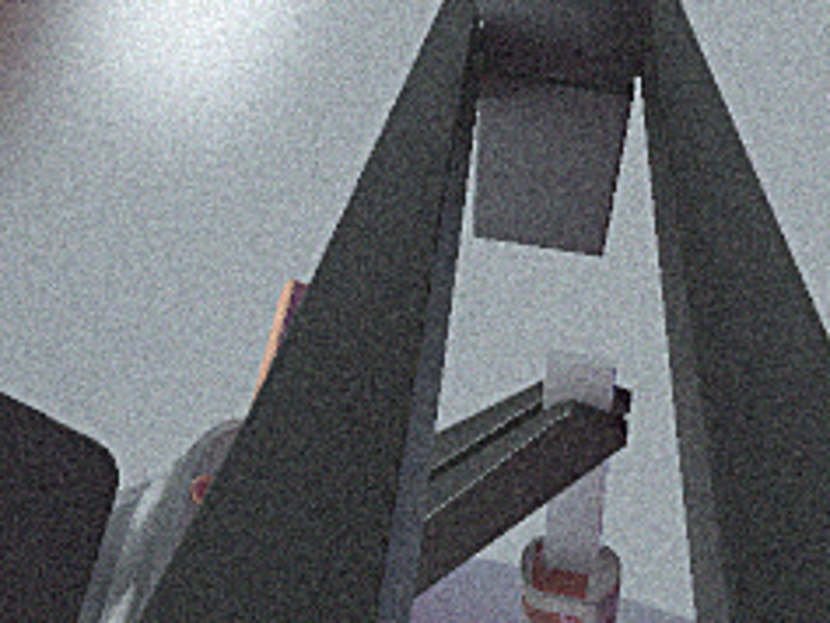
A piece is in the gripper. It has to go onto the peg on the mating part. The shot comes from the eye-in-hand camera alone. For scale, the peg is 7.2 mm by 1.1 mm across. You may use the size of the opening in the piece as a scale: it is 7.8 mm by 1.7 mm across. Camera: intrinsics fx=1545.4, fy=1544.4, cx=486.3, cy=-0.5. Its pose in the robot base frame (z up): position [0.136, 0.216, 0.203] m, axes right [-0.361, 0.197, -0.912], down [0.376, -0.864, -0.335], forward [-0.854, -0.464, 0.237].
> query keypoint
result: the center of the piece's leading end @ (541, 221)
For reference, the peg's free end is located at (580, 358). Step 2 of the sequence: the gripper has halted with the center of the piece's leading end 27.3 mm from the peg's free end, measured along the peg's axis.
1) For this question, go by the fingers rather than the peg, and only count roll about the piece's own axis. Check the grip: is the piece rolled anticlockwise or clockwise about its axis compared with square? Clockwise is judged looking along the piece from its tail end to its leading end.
clockwise
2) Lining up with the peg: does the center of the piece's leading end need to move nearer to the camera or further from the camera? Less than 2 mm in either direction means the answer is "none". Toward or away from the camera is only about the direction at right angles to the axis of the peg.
none
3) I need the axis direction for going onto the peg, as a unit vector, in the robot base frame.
[-0.46, -0.89, -0.04]
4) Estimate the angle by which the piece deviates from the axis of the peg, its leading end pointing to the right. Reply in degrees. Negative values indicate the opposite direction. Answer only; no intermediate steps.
-3
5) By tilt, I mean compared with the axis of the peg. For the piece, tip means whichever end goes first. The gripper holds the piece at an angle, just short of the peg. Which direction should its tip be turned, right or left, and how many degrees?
Right, 3 degrees
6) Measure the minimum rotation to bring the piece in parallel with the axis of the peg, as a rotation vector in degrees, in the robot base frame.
[3, -1, -1]
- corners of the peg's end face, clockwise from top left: (545, 347), (616, 358), (615, 369), (543, 358)
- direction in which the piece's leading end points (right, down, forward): [-0.03, 0.60, 0.80]
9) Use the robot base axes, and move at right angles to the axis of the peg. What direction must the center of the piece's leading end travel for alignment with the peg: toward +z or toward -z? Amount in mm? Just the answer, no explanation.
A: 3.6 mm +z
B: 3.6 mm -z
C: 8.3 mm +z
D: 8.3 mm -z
B
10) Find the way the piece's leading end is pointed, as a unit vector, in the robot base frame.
[-0.45, -0.89, 0.02]
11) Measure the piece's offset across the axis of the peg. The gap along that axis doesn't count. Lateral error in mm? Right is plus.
-3.9 mm
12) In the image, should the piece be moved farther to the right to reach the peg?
Yes
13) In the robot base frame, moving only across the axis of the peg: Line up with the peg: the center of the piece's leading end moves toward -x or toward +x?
-x
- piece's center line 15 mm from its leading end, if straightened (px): (540, 127)
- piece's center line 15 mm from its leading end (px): (552, 128)
